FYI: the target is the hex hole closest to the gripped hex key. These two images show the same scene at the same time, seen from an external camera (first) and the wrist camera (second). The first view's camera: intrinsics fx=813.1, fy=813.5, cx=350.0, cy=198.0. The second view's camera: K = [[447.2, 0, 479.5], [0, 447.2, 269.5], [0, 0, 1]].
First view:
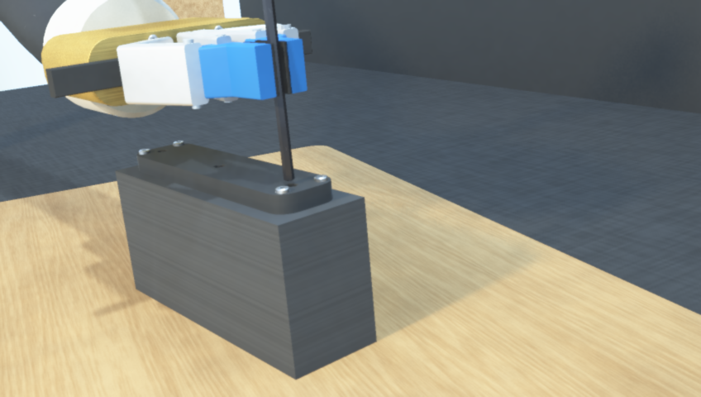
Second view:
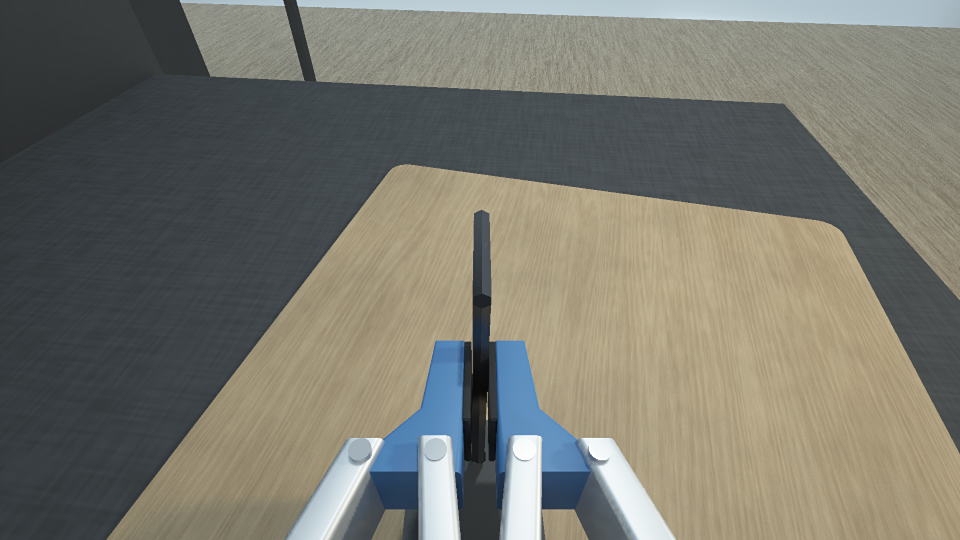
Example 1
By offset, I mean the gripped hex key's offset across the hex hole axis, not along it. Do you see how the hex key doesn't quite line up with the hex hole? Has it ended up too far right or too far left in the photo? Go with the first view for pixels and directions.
It's ended up too far left.

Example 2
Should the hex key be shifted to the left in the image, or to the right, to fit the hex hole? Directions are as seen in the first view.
It should be shifted to the right.

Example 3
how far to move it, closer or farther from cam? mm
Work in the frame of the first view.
closer, 1.0 mm
